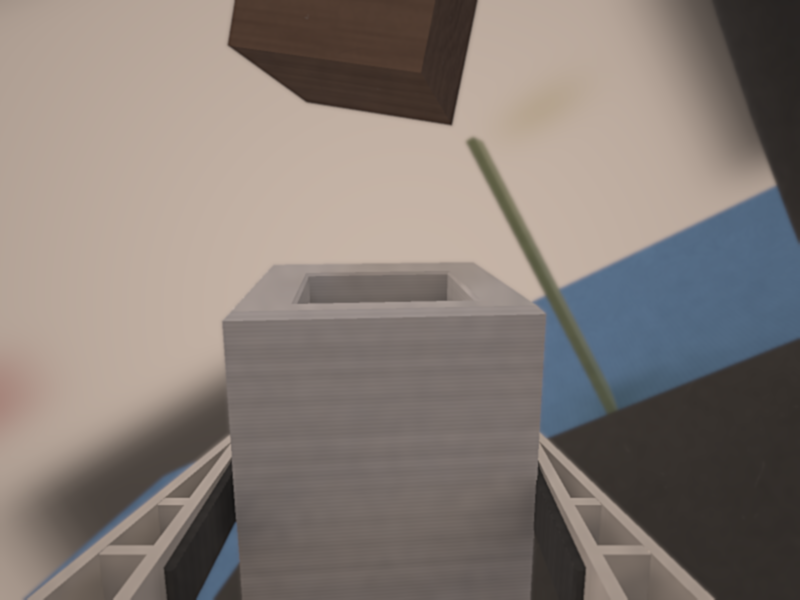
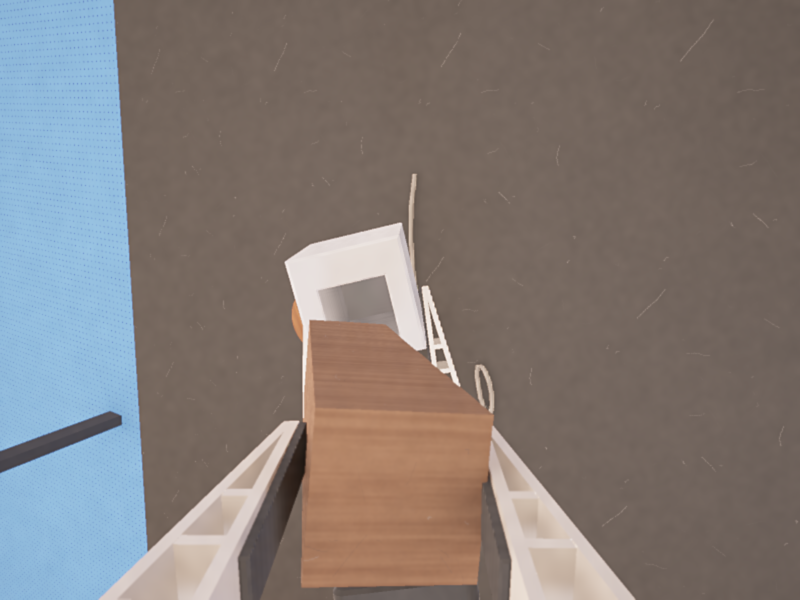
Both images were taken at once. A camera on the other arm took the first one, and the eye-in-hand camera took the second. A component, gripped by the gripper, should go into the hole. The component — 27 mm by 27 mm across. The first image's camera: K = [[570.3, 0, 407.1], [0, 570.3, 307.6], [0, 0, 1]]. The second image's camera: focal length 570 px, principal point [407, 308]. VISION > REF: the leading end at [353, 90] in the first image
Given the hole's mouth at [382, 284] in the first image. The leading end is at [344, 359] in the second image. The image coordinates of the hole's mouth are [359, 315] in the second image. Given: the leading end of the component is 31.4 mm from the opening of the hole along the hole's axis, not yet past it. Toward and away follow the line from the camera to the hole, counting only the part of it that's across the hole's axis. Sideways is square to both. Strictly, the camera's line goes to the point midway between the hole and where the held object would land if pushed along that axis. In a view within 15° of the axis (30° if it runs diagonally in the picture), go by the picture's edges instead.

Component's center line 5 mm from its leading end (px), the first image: [359, 56]
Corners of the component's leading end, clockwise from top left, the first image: [226, 45], [420, 72], [452, 126], [306, 103]
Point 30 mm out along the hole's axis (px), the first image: [381, 106]
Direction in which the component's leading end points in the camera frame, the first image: [-0.20, 0.97, 0.11]
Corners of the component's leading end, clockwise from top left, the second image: [309, 319], [385, 324], [379, 398], [303, 395]
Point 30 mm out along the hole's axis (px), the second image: [352, 335]
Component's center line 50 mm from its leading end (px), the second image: [357, 392]
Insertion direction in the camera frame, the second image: [0.00, -0.22, 0.97]
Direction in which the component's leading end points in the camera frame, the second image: [-0.18, -0.09, 0.98]
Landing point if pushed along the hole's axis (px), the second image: [353, 335]
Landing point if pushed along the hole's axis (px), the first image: [357, 293]
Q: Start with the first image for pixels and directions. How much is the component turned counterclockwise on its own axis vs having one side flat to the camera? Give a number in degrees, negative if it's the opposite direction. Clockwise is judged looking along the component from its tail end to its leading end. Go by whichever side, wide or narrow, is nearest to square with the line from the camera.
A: -21.0
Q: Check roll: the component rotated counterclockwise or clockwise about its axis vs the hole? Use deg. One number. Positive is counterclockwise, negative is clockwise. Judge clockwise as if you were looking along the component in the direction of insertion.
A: -19.1
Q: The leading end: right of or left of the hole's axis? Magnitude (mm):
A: Left, 4.4 mm
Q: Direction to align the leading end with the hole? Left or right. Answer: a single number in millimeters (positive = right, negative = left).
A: 4.4
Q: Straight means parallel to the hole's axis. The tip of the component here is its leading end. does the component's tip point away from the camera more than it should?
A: no
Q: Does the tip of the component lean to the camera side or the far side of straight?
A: It leans to the camera side, by 5.5°.
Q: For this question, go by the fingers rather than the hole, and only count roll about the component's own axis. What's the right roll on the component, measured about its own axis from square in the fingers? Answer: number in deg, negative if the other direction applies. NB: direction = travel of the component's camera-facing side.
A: -4.6
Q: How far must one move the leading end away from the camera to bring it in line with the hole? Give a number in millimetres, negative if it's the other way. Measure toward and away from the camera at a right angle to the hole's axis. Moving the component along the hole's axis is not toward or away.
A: 7.6
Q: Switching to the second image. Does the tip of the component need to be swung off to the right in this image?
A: Yes.
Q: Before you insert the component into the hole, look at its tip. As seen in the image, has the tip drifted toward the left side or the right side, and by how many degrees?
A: The left side, 7.1 degrees
